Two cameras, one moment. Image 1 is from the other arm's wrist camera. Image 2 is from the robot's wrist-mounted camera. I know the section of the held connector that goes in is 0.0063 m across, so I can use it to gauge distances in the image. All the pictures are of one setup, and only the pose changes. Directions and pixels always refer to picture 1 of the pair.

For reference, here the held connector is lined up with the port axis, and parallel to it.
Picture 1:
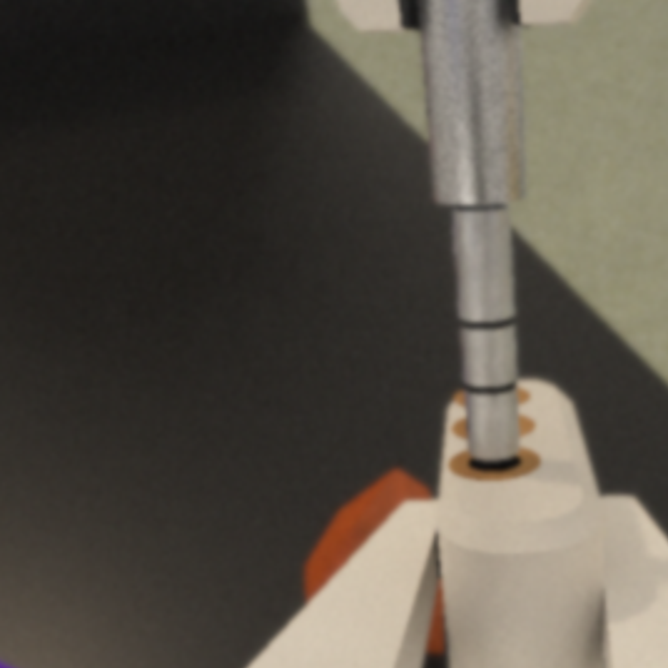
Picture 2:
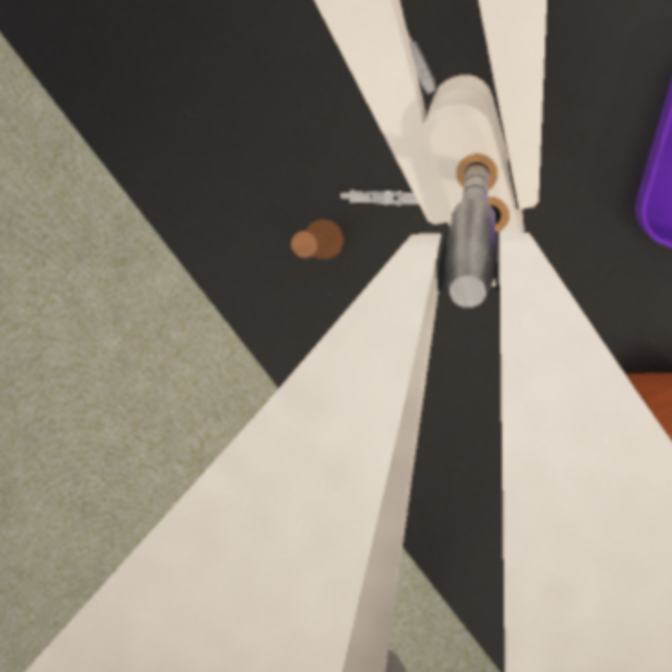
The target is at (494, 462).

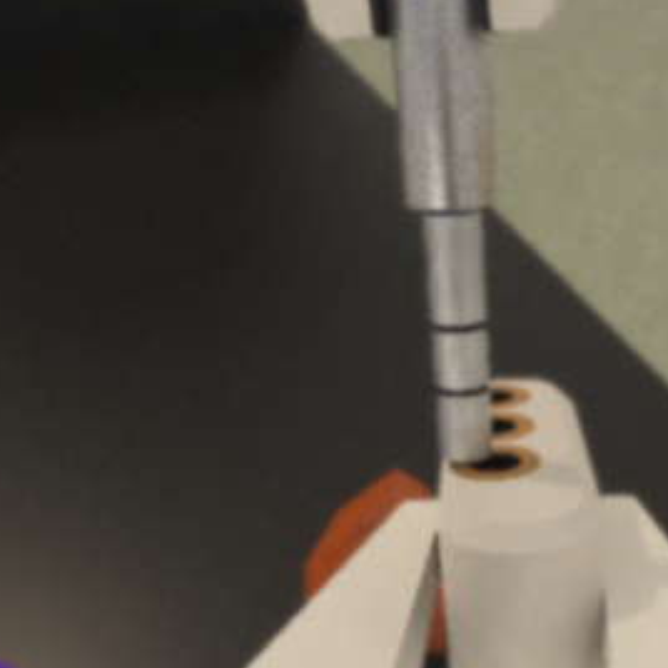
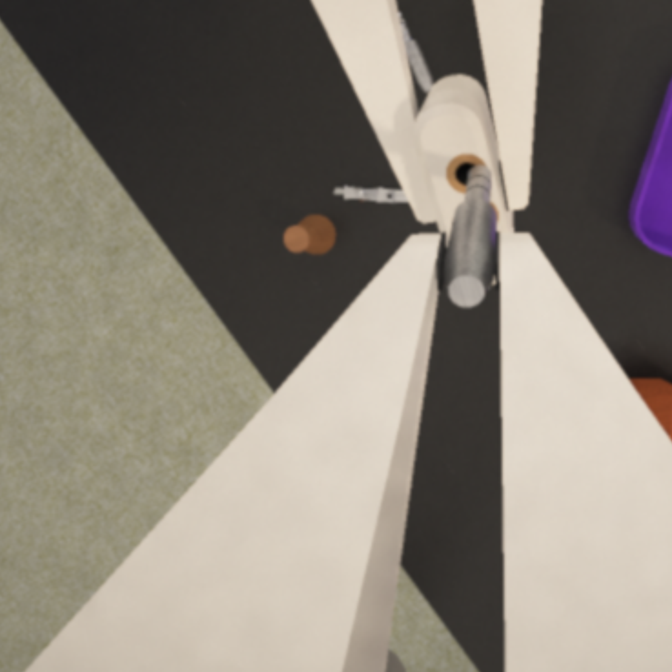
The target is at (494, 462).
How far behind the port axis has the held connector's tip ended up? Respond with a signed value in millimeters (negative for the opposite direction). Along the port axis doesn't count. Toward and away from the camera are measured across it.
+1
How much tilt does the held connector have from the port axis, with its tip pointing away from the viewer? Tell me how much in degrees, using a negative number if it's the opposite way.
+0.2
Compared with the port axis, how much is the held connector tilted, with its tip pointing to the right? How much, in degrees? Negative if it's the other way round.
-0.6
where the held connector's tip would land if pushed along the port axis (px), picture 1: (466, 460)
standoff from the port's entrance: 0 mm

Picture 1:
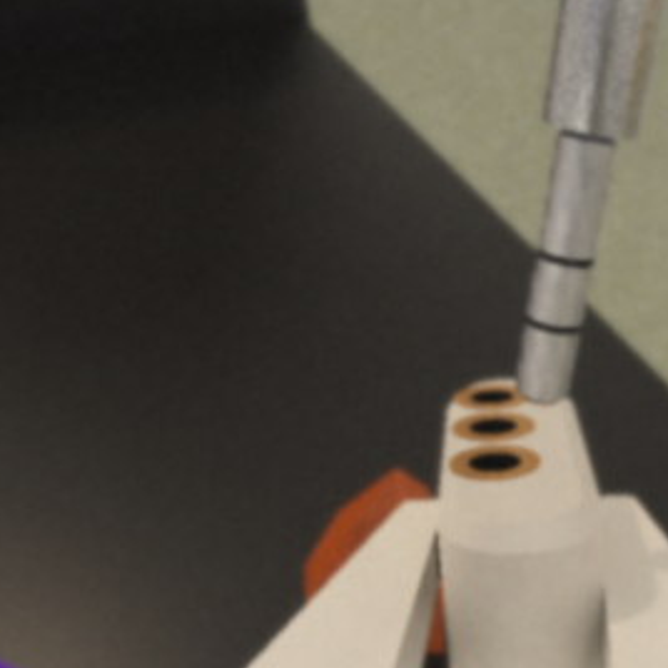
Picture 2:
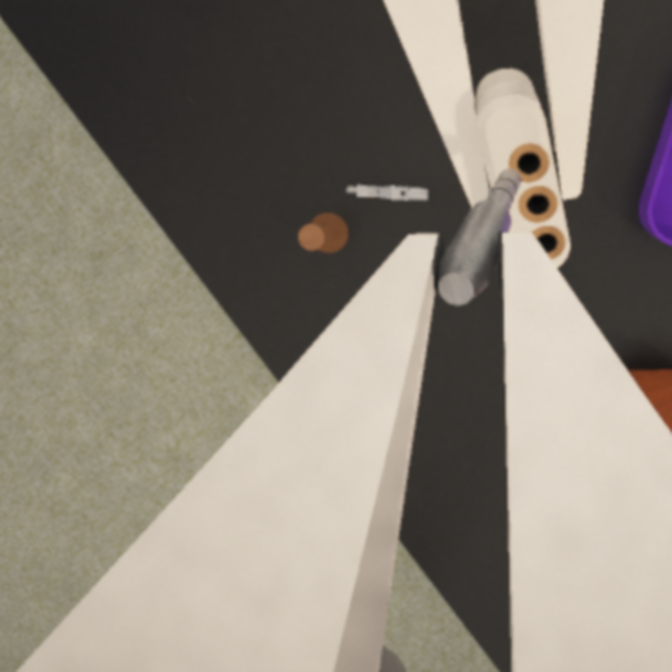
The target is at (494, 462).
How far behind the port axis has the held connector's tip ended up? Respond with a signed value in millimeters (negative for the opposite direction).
+1
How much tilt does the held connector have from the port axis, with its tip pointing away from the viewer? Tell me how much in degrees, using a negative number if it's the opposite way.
+3.3
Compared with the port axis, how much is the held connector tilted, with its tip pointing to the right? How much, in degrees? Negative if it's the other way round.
-11.3
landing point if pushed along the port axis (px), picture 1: (541, 458)
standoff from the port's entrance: 8 mm

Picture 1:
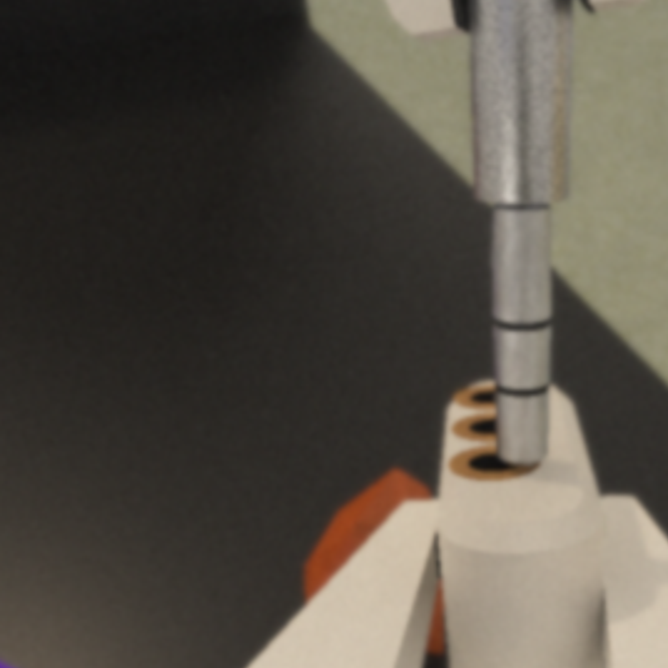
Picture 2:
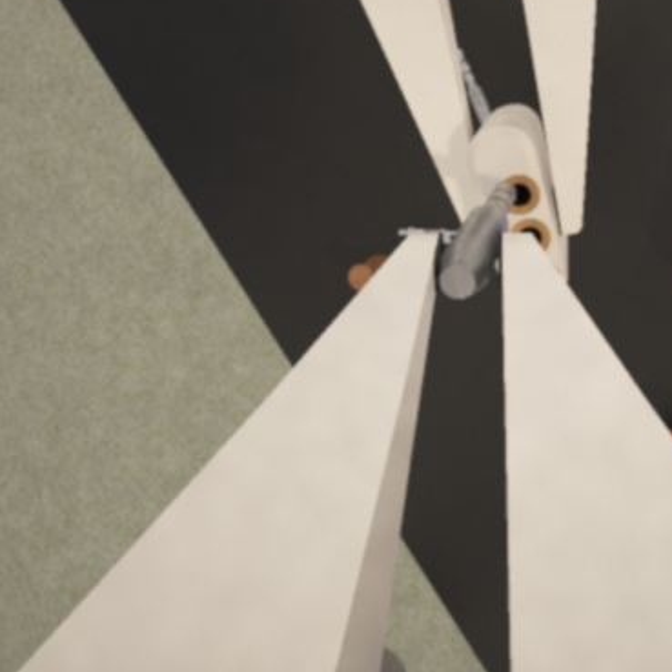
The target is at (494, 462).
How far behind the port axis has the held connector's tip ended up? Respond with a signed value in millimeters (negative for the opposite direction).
-2
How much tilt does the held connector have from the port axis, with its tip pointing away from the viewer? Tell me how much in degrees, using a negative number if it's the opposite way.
+1.4
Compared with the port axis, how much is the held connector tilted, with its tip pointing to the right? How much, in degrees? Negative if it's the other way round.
-1.9
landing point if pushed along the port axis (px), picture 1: (522, 466)
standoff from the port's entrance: 1 mm

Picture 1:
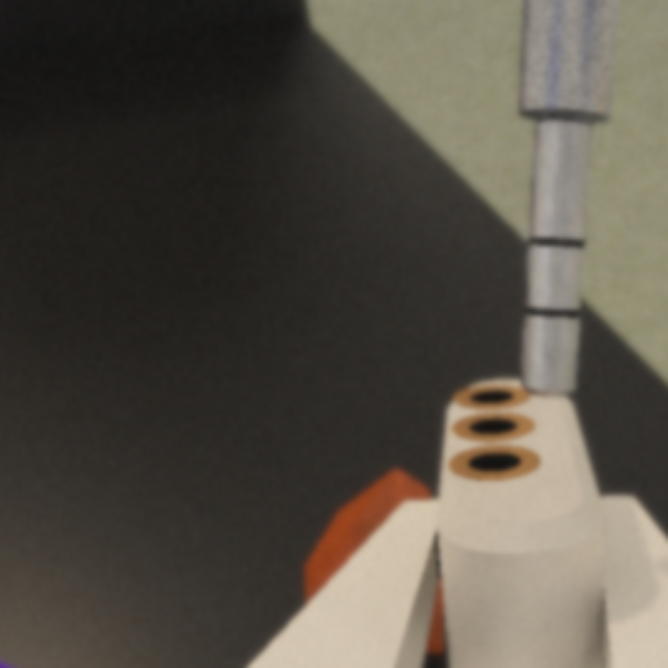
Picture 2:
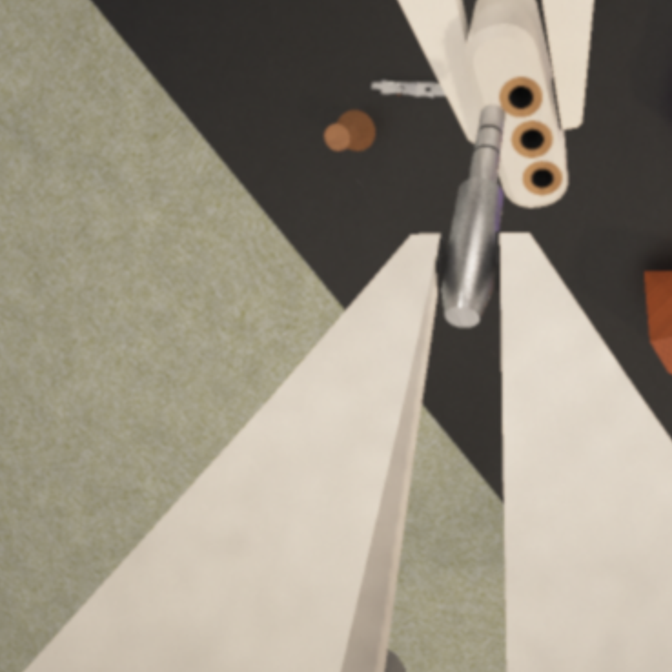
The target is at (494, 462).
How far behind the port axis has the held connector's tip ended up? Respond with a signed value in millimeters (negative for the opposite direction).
-1
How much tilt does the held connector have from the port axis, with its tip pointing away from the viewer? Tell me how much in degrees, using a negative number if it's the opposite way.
-10.4
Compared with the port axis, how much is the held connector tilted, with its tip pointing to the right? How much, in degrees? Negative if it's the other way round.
-5.2
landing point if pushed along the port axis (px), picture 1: (549, 464)
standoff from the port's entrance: 9 mm
